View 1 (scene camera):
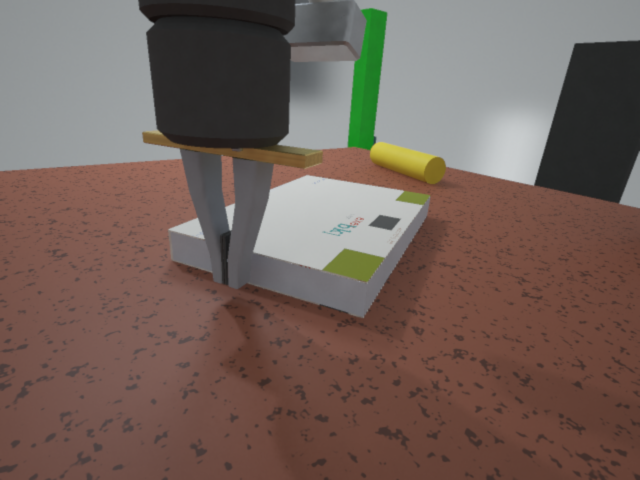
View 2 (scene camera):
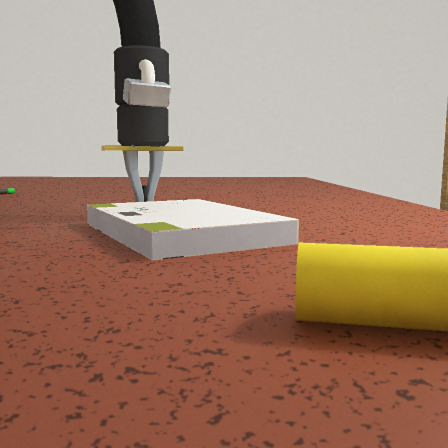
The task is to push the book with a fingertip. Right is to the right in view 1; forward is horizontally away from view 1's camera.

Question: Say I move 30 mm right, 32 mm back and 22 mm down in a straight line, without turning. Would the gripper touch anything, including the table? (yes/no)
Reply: yes
